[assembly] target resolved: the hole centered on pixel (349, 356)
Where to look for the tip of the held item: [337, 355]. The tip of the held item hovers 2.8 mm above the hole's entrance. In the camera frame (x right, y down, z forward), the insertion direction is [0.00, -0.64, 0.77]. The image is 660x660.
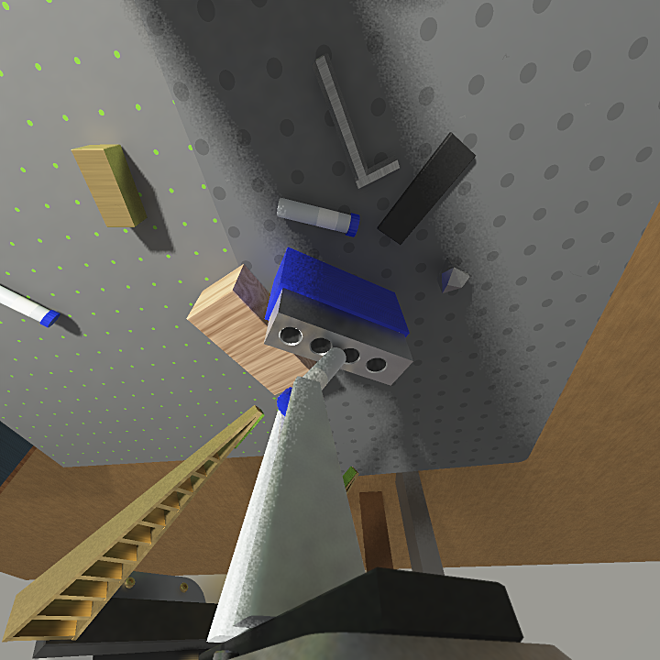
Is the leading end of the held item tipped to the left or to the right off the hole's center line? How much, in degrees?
25 degrees right
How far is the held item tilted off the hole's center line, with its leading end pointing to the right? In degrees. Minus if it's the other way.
25
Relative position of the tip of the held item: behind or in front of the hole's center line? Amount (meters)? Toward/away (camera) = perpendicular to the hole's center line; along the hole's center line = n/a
0.004 m in front
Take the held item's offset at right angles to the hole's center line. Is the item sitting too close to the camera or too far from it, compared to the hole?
Too close
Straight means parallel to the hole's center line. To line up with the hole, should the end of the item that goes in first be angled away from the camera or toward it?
toward
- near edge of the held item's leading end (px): [337, 347]
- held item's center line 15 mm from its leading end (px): [326, 367]
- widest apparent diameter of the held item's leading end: 18 px
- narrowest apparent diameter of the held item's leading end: 14 px
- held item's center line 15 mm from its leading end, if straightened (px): [338, 374]
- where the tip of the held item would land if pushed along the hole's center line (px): [337, 352]
